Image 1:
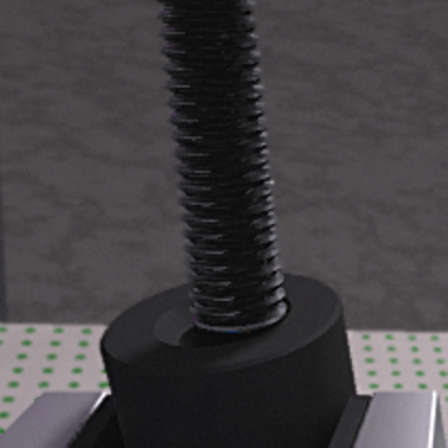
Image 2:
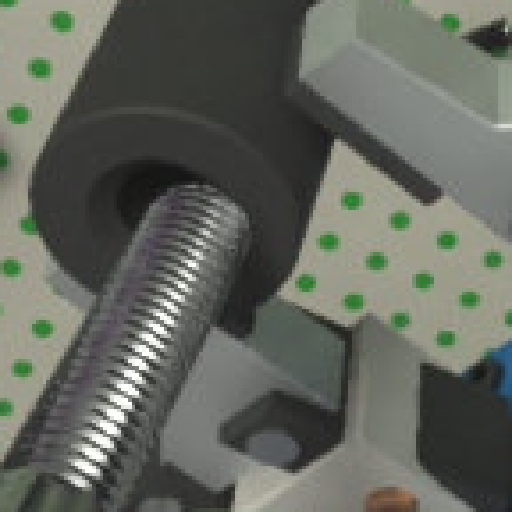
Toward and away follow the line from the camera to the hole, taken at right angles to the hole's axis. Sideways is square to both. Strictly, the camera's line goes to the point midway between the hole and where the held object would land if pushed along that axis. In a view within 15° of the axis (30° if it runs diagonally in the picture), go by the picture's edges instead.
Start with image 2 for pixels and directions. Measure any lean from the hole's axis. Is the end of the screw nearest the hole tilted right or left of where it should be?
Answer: right
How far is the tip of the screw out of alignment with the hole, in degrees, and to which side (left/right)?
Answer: 4 degrees, right
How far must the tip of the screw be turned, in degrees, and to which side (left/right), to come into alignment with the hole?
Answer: 4 degrees, left
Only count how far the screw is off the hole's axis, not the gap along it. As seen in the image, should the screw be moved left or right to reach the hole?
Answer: Left
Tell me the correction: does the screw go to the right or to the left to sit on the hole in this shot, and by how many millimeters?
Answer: To the left, 3 millimeters
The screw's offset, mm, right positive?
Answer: 3 mm
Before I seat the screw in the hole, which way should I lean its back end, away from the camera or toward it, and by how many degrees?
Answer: Away from the camera, by 5 degrees.
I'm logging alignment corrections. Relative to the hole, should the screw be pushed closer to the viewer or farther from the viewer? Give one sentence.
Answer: It should be pushed farther from the viewer.
